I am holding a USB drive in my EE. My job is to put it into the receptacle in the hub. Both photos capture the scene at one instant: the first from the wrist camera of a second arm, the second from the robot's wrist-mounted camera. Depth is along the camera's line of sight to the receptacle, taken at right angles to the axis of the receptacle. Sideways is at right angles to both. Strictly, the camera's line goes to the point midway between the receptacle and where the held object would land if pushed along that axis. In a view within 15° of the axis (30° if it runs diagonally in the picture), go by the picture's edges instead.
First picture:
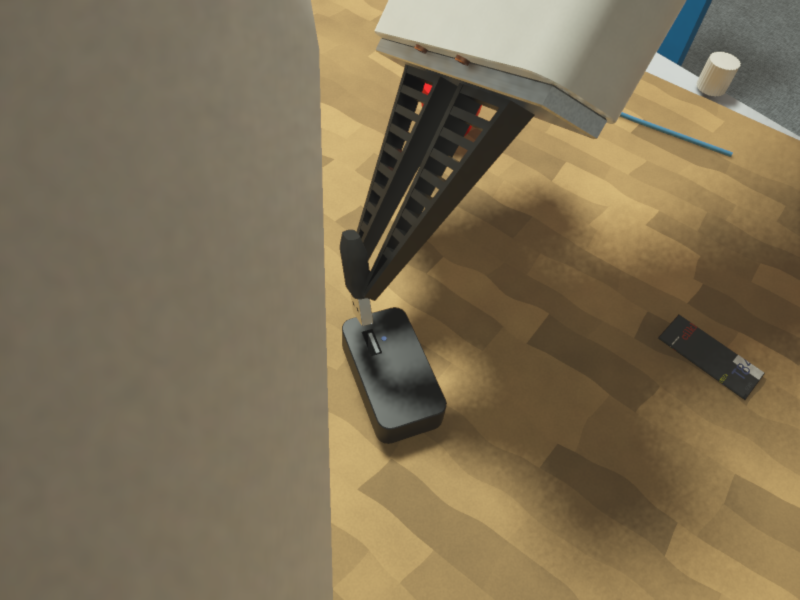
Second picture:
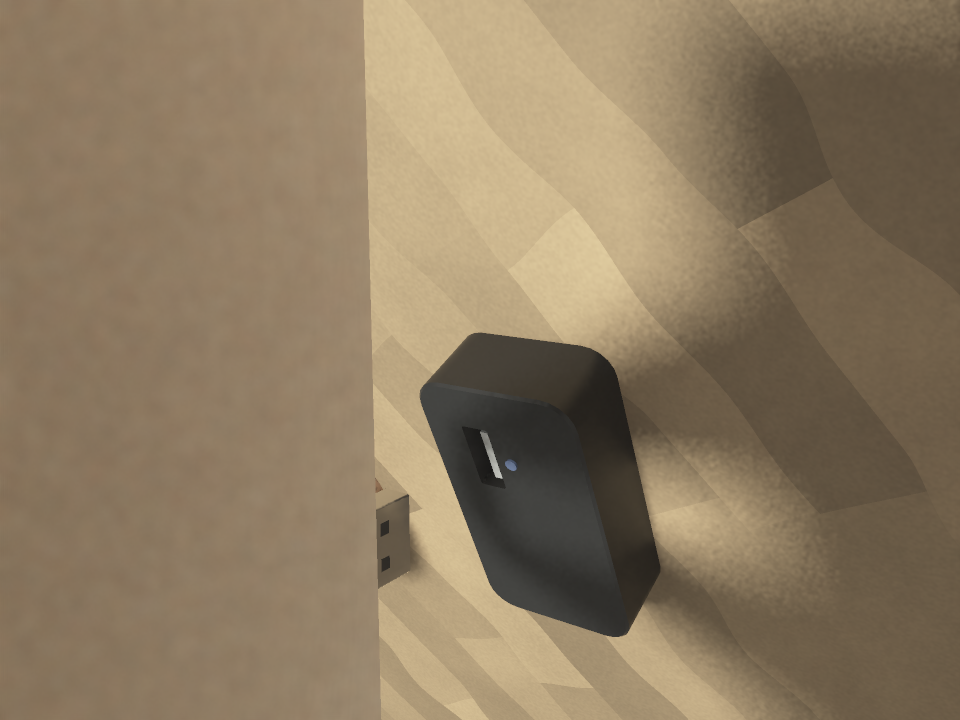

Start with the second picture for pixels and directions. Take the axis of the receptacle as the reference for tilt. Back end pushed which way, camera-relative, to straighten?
Away from the camera.
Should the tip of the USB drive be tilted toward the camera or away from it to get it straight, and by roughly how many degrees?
Toward the camera, 21°
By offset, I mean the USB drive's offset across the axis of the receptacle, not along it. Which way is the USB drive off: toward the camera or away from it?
Away from the camera, 1.8 mm.
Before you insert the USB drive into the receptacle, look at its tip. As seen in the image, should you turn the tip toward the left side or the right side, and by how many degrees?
The left side, 17 degrees
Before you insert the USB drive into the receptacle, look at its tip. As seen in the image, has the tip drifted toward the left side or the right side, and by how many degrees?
The right side, 17 degrees
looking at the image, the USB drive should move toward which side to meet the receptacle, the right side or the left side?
the right side
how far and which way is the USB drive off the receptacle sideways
3.4 mm left
